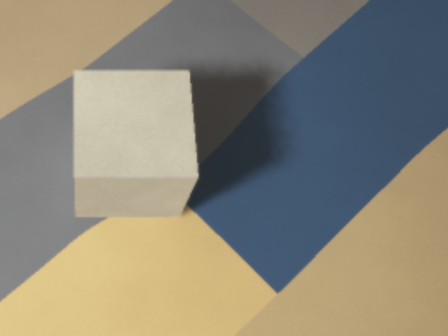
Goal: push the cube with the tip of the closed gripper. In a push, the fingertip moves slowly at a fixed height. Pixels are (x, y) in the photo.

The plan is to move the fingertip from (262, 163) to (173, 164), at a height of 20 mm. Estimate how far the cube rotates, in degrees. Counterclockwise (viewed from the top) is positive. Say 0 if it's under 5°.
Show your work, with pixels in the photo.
In the photo, it goes mostly left.
The center of mass is at (129, 147). Projected to the push's height, it's at (130, 143).
The push's line passes below the center of mass.
Pushing left, below the center of mass, turns it clockwise.
Answer: -14
